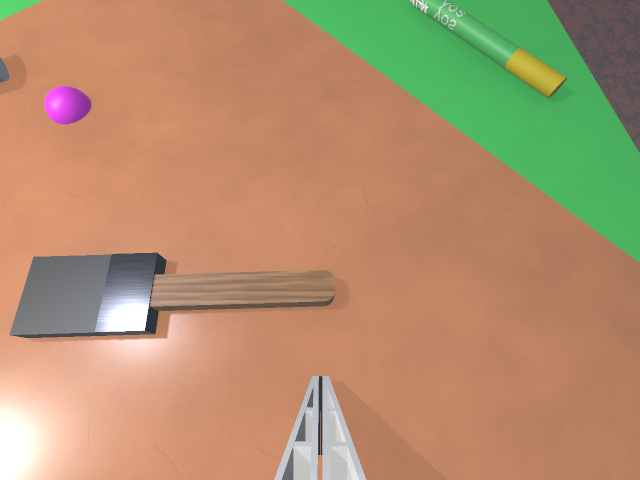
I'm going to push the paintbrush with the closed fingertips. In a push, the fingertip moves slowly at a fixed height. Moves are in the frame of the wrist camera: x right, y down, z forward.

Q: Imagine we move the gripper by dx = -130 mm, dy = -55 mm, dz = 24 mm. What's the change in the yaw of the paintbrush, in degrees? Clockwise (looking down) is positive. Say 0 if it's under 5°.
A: 13

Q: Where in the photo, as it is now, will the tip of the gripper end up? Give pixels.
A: (95, 278)

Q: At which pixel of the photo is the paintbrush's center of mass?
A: (154, 293)

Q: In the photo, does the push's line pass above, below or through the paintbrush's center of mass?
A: Below it

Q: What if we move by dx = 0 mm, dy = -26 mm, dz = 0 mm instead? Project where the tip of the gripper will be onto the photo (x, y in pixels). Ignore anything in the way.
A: (320, 340)
